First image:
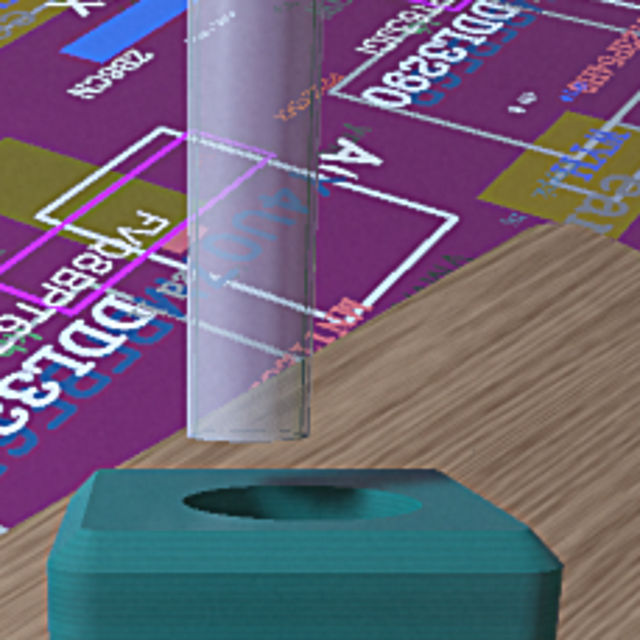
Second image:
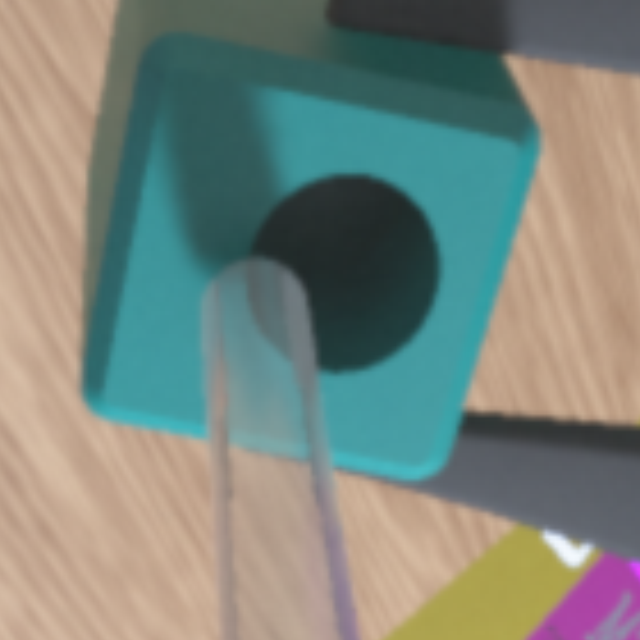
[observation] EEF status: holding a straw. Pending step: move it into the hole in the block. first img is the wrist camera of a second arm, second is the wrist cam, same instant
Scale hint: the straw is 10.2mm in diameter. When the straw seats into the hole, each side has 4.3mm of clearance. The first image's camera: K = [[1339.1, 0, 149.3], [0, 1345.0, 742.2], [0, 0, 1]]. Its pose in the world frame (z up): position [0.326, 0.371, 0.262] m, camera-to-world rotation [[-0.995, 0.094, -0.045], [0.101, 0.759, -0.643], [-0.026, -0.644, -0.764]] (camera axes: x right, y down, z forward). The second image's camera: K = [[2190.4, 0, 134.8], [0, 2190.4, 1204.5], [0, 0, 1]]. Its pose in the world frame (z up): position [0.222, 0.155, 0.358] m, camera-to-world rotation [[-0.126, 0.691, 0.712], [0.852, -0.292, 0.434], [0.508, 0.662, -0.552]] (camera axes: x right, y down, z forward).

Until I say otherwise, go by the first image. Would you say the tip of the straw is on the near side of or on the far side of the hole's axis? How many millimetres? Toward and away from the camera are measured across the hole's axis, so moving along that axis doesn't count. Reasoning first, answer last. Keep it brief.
The first image: tip at (248, 435), hole at (301, 501)
The second image: tip at (253, 313), hole at (343, 276)
Let g be the gap along the axis, d the offset away from the first image's camera, and s the offset to the right in the first image
s ≈ -4.4 mm
In the first image it looks 5.3 mm out along the axis: 0.99 g + 0.15 d = 5.3
In the second image it looks -8.9 mm across the axis (right is positive): -0.84 d + 0.54 s = -8.9
Solving: g = 4.2 mm, d = 7.8 mm
So: 7.8 mm to the far side
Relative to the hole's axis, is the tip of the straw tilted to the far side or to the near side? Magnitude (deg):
0 degrees
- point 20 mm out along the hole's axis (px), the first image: (311, 229)
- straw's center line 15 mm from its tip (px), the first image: (251, 243)
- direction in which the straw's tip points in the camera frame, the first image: [0.00, 0.95, 0.31]
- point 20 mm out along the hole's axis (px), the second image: (360, 354)
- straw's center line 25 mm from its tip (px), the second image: (264, 418)
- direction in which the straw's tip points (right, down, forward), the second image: [0.00, -0.67, 0.75]
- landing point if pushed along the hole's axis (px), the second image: (251, 298)
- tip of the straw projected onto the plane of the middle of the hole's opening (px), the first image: (247, 487)
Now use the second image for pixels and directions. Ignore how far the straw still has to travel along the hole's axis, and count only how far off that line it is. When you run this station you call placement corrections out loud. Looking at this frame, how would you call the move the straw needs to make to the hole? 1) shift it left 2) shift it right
2
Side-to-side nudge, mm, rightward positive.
8.9 mm
